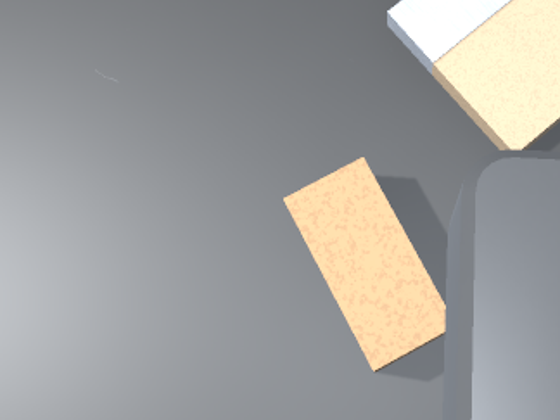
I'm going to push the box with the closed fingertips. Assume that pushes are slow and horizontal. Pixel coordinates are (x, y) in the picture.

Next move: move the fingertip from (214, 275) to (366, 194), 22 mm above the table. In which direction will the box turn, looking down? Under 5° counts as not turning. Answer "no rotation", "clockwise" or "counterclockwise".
clockwise
